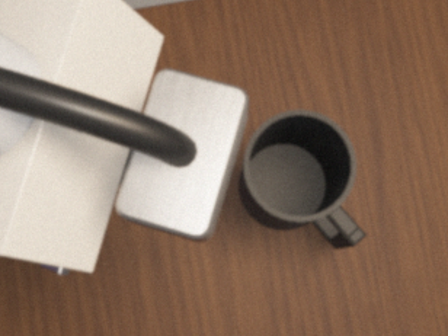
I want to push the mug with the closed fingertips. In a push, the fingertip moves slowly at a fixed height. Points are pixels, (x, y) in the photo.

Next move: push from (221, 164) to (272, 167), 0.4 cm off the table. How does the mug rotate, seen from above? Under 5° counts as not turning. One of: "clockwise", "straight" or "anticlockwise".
clockwise
